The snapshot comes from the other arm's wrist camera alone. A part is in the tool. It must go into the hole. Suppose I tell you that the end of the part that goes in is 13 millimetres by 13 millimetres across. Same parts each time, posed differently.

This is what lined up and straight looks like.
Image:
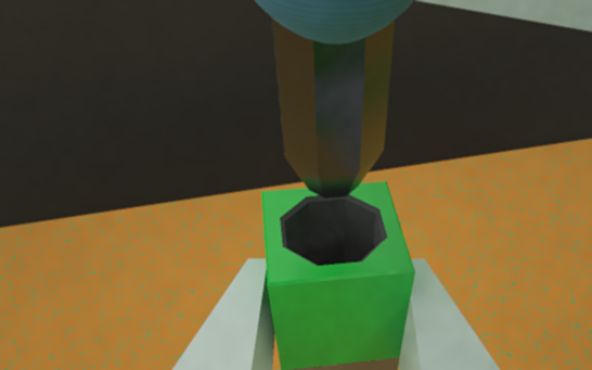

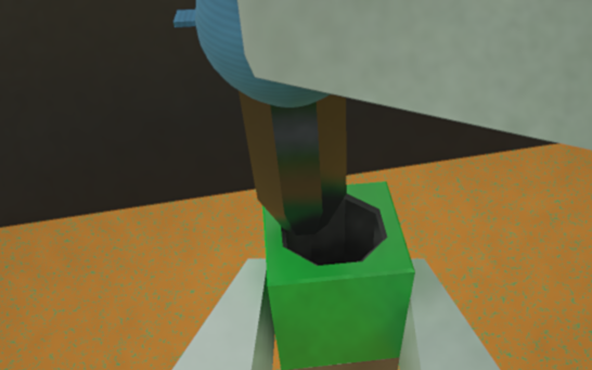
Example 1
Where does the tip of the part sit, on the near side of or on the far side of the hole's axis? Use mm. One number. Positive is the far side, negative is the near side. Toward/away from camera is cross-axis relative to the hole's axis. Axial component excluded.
+1.4
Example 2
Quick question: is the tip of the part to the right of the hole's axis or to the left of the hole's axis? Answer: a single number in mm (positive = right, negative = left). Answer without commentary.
-4.4
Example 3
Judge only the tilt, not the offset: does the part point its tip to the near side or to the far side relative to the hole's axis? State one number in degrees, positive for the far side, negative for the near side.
-2
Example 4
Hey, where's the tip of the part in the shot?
(304, 220)
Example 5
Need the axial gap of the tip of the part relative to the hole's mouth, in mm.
0.3

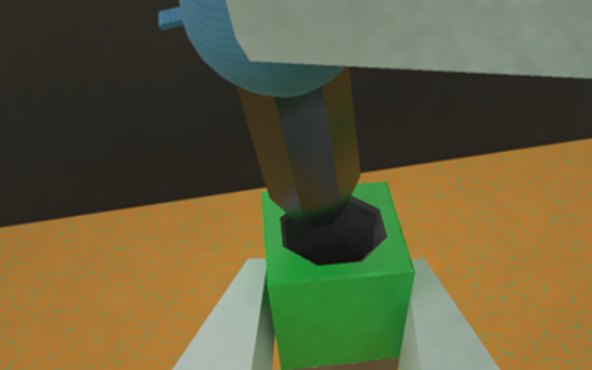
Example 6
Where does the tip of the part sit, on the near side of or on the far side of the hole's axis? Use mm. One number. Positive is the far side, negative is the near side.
-0.3
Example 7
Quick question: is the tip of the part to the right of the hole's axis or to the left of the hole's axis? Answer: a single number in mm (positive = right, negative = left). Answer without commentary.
-2.1
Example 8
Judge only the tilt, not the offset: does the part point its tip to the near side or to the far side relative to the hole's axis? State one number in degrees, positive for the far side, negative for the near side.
0
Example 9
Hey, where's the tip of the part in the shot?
(318, 211)
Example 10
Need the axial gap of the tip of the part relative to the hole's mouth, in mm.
3.4

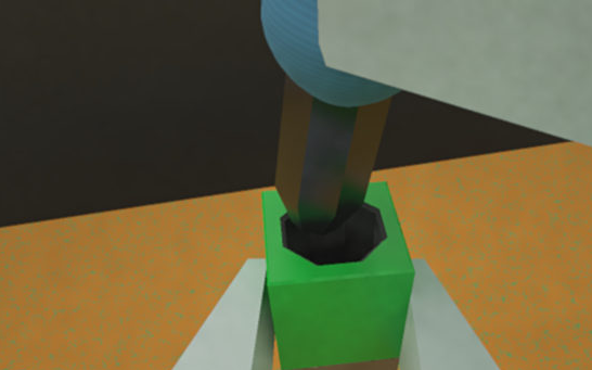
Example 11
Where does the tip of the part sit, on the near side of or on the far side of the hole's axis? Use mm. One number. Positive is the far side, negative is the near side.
+0.8
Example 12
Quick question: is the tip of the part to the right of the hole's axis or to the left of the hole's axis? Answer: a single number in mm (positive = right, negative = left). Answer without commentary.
-2.7
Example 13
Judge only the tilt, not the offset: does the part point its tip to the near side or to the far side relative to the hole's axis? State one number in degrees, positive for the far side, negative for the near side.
-3
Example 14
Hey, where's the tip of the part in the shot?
(315, 219)
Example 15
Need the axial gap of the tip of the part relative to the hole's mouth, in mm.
0.8

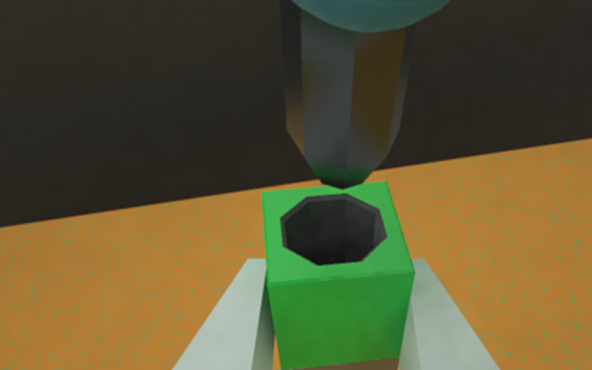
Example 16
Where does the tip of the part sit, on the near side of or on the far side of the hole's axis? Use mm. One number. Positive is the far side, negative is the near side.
-2.3
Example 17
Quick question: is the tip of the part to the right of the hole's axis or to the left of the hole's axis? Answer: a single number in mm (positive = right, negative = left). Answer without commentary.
+1.2
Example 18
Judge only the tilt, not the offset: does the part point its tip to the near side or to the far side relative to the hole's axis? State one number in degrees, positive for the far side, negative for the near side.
+6
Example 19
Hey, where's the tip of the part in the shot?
(341, 169)
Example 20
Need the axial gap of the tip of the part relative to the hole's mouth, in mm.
12.2

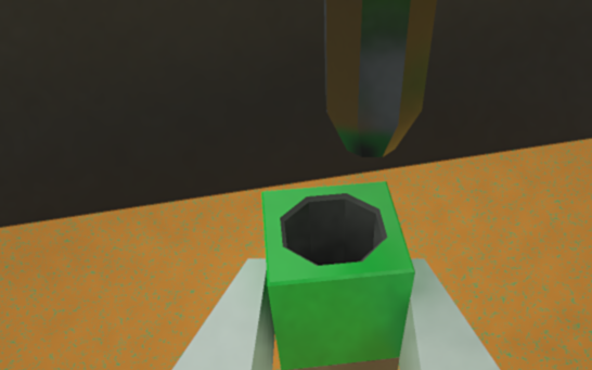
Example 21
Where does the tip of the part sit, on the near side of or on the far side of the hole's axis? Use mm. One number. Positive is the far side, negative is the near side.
+7.0
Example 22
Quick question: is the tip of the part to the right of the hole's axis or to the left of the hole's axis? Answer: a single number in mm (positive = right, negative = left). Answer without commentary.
+5.3
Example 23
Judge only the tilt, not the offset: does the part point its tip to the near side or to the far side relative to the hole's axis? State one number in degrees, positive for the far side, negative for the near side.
-3
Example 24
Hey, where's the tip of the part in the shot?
(370, 144)
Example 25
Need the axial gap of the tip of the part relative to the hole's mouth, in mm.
10.1

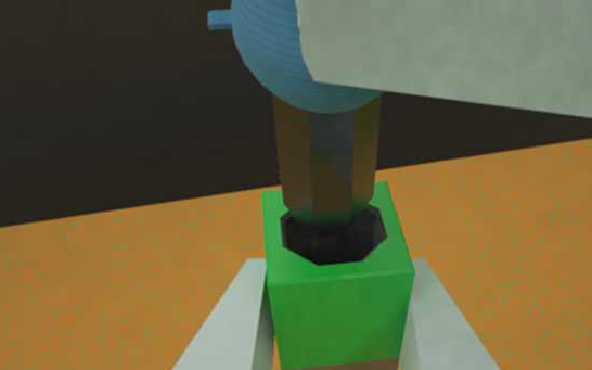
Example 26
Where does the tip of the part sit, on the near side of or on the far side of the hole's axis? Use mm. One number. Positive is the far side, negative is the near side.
0.0
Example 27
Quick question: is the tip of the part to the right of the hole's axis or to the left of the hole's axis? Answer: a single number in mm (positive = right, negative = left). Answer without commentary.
-0.9
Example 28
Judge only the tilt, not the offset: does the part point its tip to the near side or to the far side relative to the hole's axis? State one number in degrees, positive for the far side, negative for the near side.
0
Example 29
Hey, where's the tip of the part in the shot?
(327, 222)
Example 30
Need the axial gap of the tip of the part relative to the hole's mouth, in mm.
1.1

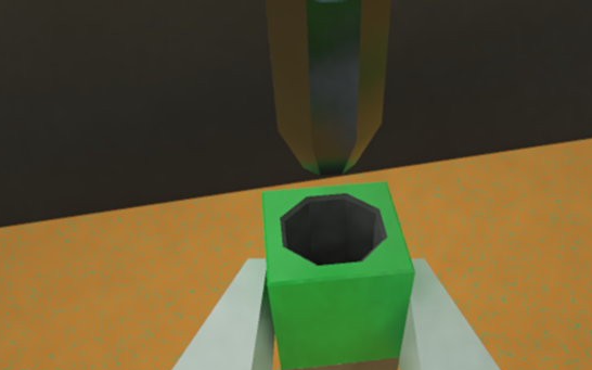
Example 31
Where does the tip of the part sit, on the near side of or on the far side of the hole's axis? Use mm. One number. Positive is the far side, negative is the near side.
0.0
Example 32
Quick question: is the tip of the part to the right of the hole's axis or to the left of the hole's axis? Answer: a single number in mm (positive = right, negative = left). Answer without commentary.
-0.6
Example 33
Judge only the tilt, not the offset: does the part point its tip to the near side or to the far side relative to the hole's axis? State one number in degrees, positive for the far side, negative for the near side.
0
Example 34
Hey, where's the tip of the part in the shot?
(328, 159)
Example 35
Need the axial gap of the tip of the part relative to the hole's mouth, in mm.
12.3
